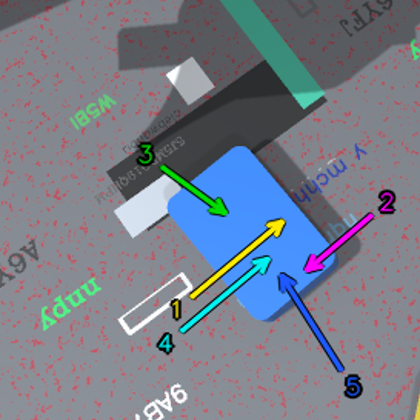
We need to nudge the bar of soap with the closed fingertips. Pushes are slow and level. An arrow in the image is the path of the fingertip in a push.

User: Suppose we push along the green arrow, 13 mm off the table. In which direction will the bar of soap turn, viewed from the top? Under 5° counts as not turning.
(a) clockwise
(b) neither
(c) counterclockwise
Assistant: b
